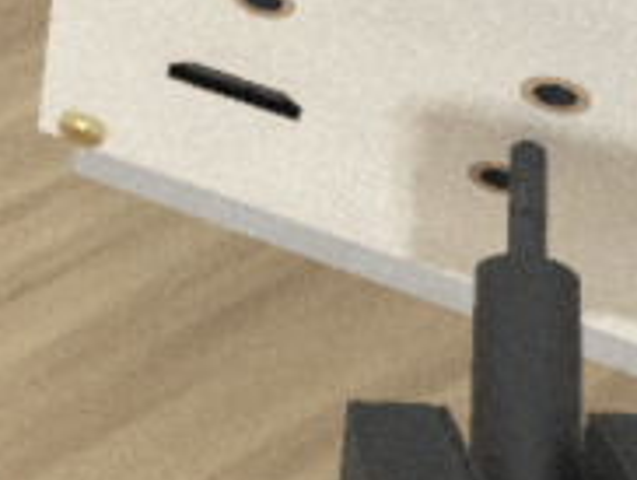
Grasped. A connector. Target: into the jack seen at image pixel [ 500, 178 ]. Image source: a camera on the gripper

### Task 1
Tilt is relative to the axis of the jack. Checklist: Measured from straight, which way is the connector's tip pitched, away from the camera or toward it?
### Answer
The tip is pitched 2.7° away from the camera.
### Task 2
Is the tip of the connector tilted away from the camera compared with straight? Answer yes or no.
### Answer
yes
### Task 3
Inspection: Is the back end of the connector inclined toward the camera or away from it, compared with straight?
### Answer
The back end is inclined 2.7° toward the camera.
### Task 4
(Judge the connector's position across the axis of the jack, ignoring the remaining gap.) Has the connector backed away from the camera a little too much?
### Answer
No
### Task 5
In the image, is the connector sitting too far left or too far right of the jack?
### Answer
Right
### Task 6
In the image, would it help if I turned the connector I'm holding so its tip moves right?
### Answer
Yes
